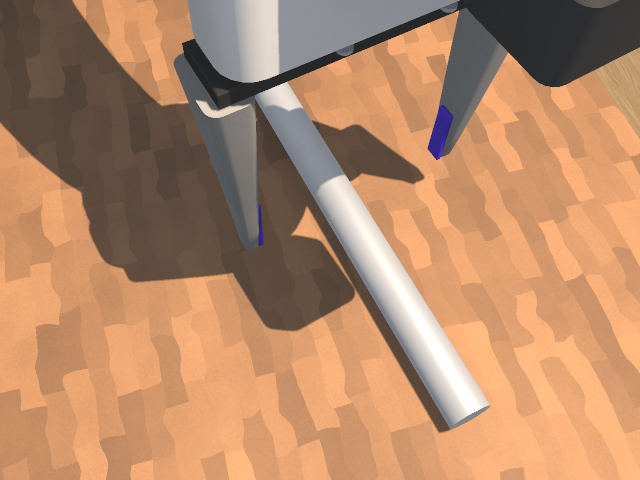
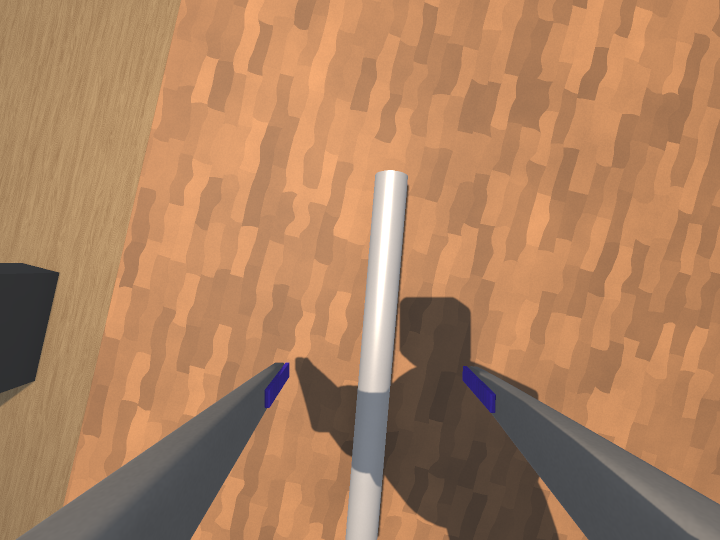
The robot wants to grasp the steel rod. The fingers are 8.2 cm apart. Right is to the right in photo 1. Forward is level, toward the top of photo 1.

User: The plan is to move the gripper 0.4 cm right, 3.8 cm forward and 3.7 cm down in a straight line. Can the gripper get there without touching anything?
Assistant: No.
